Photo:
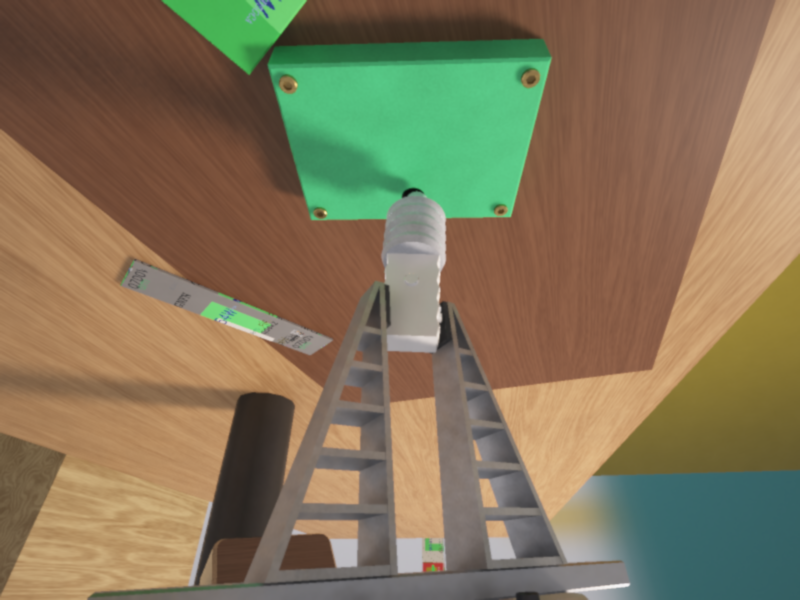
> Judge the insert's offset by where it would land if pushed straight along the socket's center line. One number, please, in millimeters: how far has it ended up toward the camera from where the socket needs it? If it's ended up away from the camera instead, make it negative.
+3 mm
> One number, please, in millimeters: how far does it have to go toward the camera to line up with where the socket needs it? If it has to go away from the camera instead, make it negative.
-3 mm
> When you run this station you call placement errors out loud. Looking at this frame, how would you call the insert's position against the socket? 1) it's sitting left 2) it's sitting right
2
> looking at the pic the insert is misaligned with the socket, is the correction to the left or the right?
to the left
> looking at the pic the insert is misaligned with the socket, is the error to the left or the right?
to the right
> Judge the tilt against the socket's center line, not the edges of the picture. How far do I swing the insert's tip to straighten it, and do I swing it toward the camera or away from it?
3°, toward the camera
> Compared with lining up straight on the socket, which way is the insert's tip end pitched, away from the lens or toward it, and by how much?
Away from the lens, 3°
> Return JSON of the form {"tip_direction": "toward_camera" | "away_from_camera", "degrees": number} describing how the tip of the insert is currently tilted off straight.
{"tip_direction": "away_from_camera", "degrees": 3}
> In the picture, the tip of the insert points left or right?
right
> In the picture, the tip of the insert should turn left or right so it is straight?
left
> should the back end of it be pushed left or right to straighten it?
right
